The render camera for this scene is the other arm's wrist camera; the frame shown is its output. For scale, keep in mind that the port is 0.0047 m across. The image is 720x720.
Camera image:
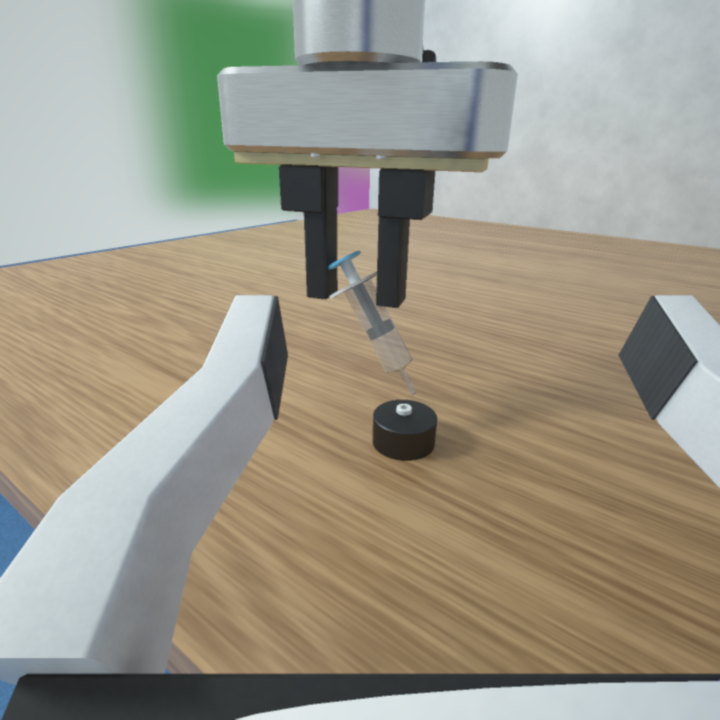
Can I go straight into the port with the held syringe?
Not yet. Swing the held syringe's top 31° right and 14° closer to the camera, pivoting on its tip. Move the held syringe 0.005 m left and 0.006 m closer to the camera. Then guide it straight in.
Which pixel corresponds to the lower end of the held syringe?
(413, 393)
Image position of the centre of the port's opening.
(404, 407)
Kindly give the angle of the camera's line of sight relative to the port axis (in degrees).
59
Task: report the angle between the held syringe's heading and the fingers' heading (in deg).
34
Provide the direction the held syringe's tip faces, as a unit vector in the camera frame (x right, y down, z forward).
[0.46, 0.88, 0.11]
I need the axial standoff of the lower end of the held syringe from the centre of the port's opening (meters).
0.006
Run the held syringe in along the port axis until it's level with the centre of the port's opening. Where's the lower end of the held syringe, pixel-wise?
(413, 403)
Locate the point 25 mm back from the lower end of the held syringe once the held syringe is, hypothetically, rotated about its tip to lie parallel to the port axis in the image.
(416, 355)
